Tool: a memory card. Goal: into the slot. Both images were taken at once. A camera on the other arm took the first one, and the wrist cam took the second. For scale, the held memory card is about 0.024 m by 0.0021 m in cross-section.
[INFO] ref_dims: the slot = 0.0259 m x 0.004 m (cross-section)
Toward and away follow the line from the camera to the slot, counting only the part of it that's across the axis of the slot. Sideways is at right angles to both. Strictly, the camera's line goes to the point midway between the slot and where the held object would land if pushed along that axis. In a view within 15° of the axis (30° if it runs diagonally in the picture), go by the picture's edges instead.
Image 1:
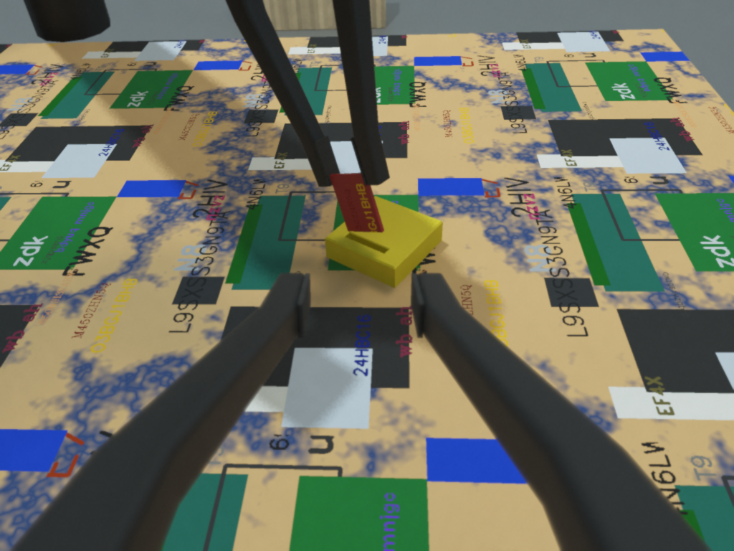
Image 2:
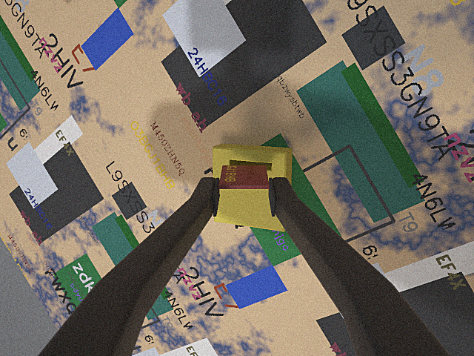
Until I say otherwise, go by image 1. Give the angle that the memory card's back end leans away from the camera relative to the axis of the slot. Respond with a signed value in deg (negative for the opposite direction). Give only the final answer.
17
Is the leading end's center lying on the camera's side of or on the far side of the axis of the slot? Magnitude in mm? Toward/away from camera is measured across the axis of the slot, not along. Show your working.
Image 1: leading end at [365, 231], slot at [366, 242]
Image 2: leading end at [244, 166], slot at [249, 165]
Let g be the gap along the axis, d the offset away from image 1's camera, and s the offset to the right in image 1
s ≈ 0.0 mm
In image 1 it looks 5.7 mm out along the axis: 0.78 g + 0.63 d = 5.7
In image 2 it looks -0.7 mm across the axis (down is positive): 1.0 d + 0.07 s = -0.7
Solving: g = 7.9 mm, d = -0.7 mm
=> camera's side, 0.7 mm
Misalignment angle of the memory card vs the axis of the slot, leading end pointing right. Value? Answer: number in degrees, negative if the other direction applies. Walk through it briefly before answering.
Leading end at [365, 231]
30 mm back along its center line: [348, 177]
If it were straight, that would be at [363, 182]
The difference has a component of 14.7 px left
At about 2.02 px/mm, that's 14.7 / 2.02 = 7.3 mm
Its back end leans asin(7.3 / 30) = 14° that way, so its leading end points right
=> 14
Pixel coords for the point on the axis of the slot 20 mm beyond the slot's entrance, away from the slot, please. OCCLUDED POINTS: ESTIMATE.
[364, 211]
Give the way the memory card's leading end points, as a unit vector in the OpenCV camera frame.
[0.29, 0.87, 0.41]
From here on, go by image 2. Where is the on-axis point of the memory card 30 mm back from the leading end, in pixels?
[244, 185]
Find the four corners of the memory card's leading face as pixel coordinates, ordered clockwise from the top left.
[222, 165], [265, 165], [265, 168], [222, 168]
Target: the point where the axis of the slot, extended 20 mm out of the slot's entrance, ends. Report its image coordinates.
[236, 172]
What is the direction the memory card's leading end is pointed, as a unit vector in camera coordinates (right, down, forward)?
[0.00, -0.33, 0.95]
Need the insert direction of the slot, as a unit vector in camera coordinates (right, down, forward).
[0.36, -0.24, 0.90]
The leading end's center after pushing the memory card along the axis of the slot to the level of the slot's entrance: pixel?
[249, 164]
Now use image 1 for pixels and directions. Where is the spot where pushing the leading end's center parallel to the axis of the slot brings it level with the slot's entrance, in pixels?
[366, 243]
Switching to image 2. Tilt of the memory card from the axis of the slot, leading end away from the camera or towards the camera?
away
